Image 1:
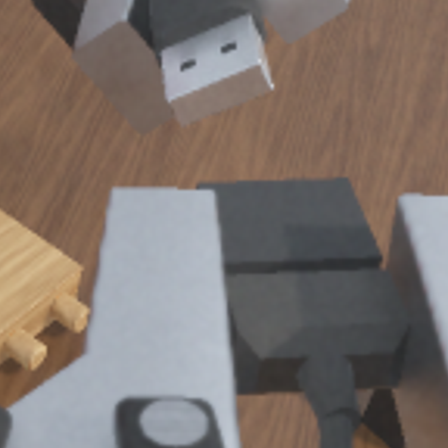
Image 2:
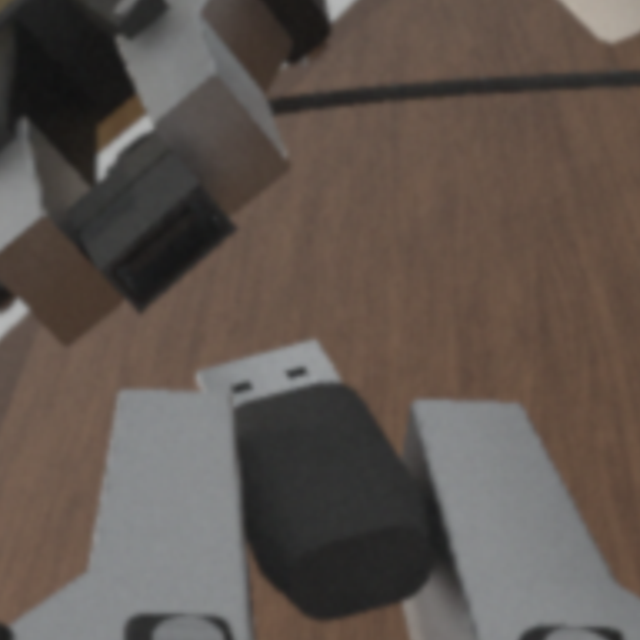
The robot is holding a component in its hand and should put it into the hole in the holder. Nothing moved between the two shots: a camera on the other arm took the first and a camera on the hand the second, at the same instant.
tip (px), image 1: (220, 95)
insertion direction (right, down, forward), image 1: [0.10, 0.54, -0.83]
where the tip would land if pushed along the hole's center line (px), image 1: (267, 240)
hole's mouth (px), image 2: (169, 249)
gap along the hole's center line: 29 mm
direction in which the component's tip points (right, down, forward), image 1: [0.03, 0.56, -0.82]
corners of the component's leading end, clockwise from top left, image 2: (195, 370), (316, 338), (324, 379), (204, 411)
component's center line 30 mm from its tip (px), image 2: (343, 538)
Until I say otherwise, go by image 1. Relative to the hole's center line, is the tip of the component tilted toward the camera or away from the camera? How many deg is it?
0°
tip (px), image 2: (260, 374)
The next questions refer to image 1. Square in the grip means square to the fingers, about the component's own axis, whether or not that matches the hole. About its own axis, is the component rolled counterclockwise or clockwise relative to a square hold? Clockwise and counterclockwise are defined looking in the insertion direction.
counterclockwise
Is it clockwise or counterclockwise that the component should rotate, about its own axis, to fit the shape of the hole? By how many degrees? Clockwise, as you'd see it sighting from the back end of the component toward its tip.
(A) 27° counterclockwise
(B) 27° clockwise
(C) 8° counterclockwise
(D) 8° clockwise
A
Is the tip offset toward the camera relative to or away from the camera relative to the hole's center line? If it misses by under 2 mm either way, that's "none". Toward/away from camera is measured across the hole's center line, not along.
away
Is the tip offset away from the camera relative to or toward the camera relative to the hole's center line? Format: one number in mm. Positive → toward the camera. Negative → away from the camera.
-3
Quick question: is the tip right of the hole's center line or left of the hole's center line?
left
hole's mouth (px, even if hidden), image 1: (269, 211)
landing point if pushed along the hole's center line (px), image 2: (187, 271)
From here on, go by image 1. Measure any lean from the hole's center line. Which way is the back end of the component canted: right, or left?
It's canted right.
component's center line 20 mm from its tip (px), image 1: (205, 15)
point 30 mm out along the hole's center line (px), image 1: (220, 65)
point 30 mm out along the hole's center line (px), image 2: (241, 353)
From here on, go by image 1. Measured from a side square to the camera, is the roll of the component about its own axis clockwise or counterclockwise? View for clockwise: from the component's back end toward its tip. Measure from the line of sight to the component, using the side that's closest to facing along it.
clockwise
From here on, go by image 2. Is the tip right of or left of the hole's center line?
right
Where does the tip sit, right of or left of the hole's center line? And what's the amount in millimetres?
right, 2 mm
